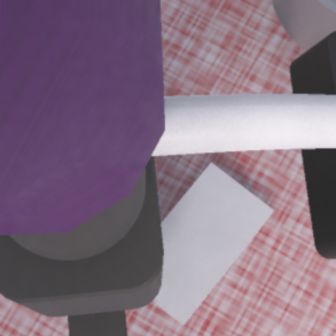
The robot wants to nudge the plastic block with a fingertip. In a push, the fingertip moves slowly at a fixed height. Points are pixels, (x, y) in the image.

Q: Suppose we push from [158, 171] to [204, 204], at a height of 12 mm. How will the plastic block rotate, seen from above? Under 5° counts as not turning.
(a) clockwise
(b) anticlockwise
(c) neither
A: a

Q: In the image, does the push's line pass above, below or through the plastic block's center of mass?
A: Above it

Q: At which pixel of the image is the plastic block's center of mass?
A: [197, 244]

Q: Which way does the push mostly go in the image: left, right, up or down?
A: right
